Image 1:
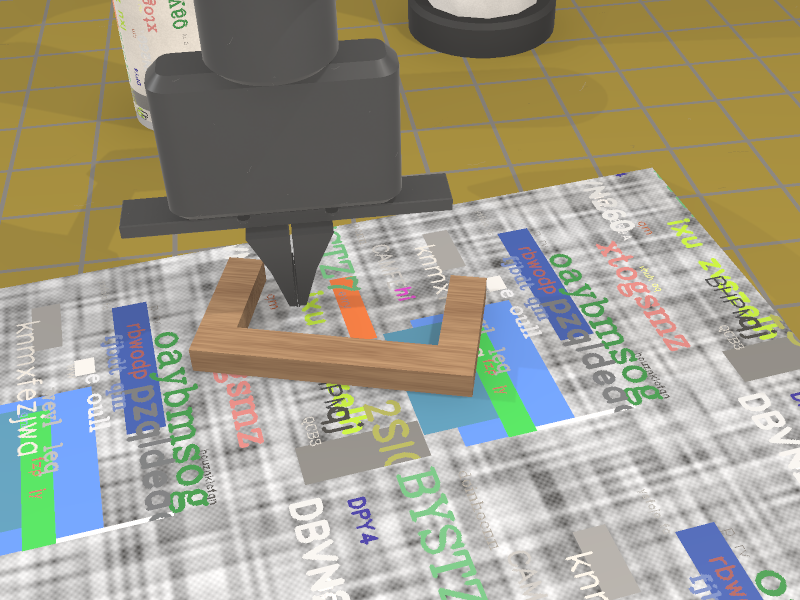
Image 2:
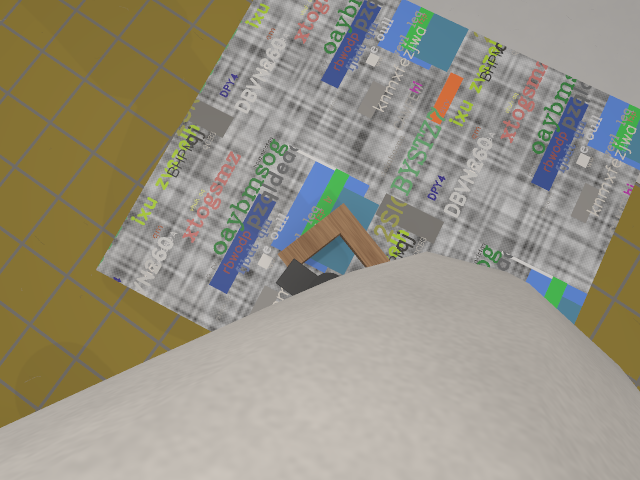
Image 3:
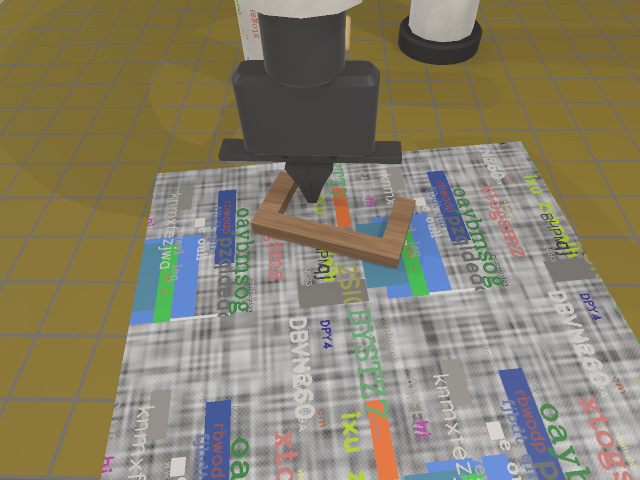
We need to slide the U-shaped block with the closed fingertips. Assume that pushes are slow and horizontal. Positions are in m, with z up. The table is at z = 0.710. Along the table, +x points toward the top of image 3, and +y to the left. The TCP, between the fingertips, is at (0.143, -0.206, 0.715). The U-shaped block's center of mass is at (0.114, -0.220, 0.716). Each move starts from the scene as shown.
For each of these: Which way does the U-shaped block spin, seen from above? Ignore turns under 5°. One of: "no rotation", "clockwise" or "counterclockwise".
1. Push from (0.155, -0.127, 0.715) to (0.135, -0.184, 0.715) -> no rotation
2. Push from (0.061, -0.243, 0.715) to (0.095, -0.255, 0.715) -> counterclockwise
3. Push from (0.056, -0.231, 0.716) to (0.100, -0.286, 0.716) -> counterclockwise
